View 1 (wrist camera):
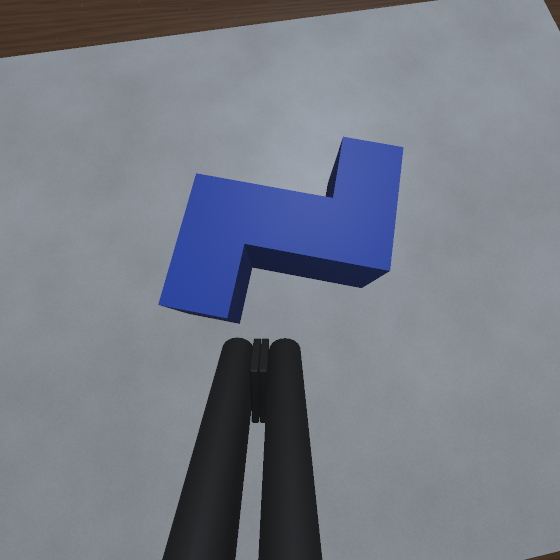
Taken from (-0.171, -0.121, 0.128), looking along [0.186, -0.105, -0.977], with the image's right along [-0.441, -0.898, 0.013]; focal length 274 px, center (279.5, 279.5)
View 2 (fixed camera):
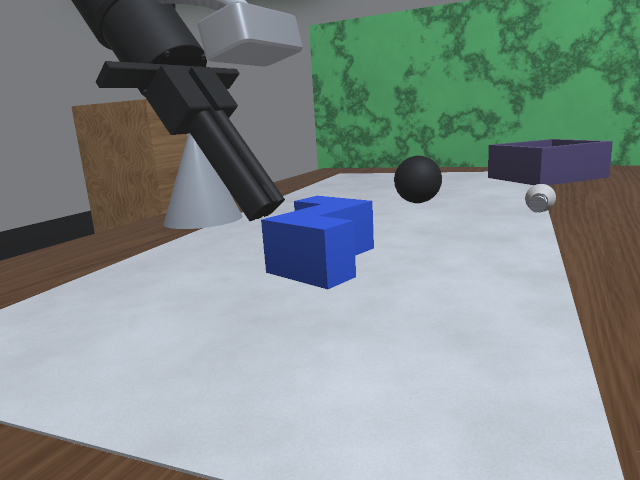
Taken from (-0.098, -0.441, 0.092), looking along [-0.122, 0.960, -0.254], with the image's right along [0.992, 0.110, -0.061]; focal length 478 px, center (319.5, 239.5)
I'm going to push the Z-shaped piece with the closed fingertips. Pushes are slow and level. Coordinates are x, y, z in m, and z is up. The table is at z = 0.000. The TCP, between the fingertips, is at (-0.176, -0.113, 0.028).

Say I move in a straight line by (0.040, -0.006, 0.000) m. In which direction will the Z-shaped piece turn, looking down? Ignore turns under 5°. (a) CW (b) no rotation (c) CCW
a
